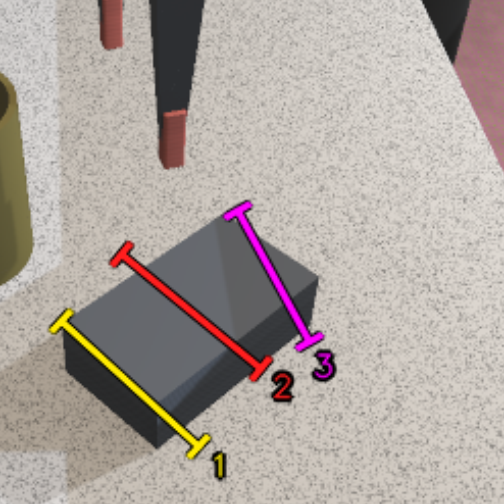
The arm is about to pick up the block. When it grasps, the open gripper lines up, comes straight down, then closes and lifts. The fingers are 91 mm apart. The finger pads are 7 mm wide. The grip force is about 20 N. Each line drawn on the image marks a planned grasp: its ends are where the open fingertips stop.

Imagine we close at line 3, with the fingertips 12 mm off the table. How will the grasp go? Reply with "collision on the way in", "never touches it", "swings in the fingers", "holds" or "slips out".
slips out
